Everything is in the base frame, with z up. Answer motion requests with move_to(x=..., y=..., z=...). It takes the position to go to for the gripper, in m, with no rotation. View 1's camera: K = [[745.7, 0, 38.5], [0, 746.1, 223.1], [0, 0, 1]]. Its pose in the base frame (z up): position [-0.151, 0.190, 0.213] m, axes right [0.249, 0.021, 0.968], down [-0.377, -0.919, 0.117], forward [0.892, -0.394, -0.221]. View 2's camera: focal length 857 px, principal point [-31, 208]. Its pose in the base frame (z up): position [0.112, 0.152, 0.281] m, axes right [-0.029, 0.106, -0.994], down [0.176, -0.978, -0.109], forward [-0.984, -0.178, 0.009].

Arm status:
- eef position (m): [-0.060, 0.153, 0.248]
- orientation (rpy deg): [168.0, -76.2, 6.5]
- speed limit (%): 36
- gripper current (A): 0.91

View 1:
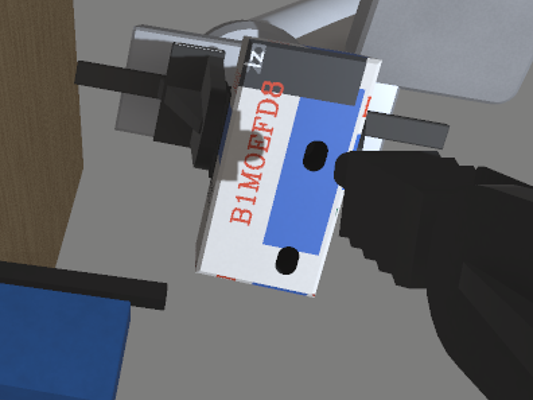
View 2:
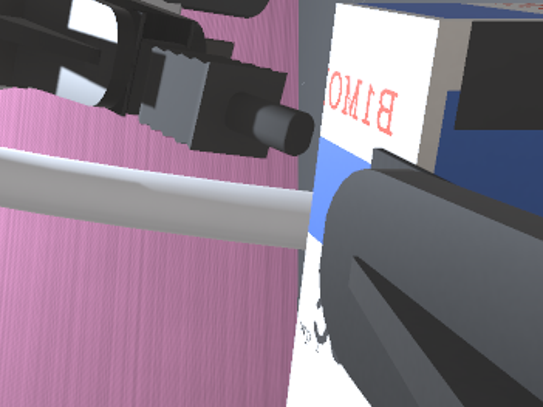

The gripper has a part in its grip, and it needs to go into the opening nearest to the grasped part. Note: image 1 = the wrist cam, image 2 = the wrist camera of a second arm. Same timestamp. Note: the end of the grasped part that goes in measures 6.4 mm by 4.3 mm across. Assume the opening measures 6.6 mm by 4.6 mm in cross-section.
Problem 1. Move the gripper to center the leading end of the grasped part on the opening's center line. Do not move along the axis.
move_to(x=-0.060, y=0.152, z=0.246)
